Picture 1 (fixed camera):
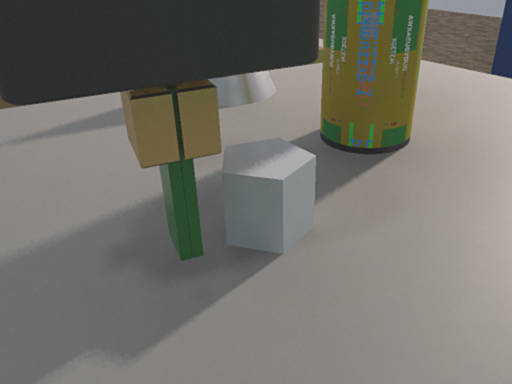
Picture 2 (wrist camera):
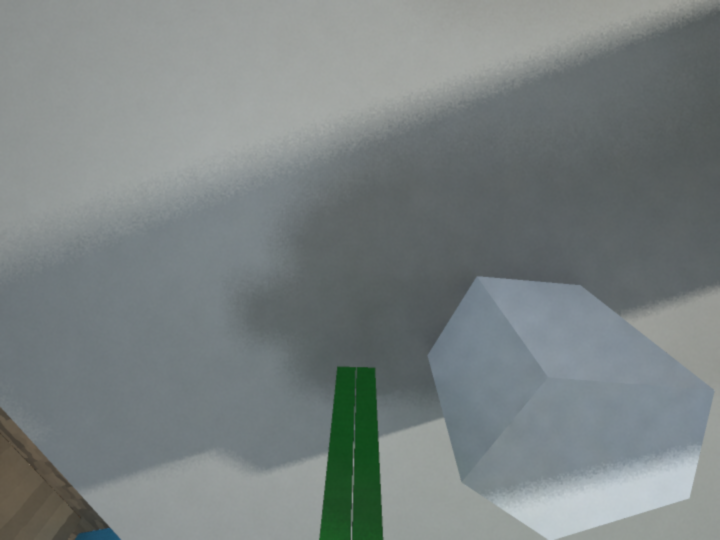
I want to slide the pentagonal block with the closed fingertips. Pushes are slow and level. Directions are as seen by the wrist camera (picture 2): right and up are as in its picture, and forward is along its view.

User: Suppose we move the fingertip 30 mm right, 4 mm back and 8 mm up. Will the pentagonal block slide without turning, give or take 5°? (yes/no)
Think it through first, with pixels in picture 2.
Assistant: The push goes from (355, 397) to (461, 376).
In picture 2, it goes mostly right.
The center of mass is at (541, 389). Projected to the push's height, it's at (525, 364).
The push's line passes through the center of mass.
Pushing right, through the center of mass, slides it with almost no turn.
Answer: yes
